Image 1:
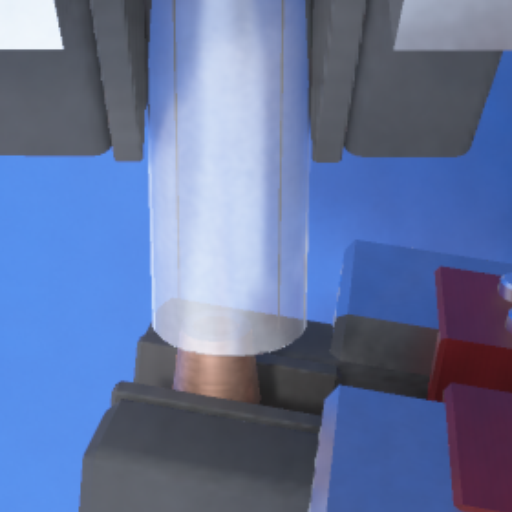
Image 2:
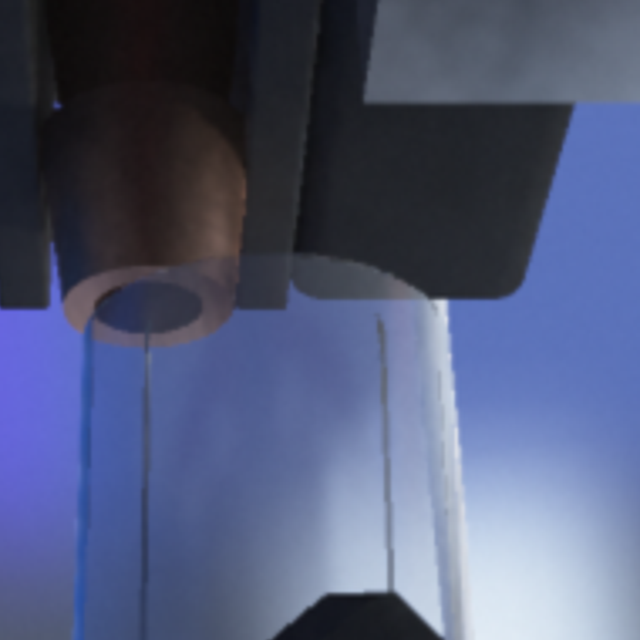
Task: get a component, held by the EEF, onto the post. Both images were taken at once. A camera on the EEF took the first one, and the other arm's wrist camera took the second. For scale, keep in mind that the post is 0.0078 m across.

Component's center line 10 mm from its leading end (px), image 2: (267, 613)
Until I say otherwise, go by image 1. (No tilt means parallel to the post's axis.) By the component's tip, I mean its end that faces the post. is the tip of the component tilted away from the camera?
no
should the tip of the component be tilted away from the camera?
yes
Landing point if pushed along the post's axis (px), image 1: (229, 348)
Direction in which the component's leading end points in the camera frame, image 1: [0.01, 0.95, 0.32]
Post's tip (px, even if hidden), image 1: (216, 325)
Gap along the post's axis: 2.1 mm
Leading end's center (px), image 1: (229, 324)
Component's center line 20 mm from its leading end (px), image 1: (228, 83)
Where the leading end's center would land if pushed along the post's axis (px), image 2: (262, 283)
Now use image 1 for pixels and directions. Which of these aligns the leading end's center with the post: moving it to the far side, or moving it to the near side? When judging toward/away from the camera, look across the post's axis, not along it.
Far side
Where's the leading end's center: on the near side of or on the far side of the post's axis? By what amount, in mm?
Near side, 4.2 mm
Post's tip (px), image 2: (148, 308)
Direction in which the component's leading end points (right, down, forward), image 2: [0.02, -0.92, 0.39]
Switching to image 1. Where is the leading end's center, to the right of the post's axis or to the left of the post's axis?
Right
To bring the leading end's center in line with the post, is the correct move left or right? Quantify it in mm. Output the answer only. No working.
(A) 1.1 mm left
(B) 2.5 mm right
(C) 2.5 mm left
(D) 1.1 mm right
A
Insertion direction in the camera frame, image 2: [-0.02, -0.92, 0.40]
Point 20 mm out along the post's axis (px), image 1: (215, 99)
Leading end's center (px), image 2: (264, 337)
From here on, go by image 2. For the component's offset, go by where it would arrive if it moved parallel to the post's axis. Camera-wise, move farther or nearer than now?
Farther
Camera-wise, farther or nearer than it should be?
Nearer
